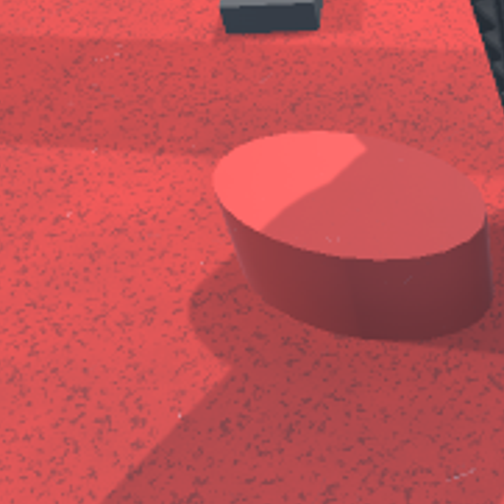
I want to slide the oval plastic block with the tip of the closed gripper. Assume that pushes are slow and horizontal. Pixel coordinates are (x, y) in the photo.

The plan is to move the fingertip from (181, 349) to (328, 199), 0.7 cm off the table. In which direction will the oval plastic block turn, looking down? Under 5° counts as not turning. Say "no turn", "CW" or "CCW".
CW
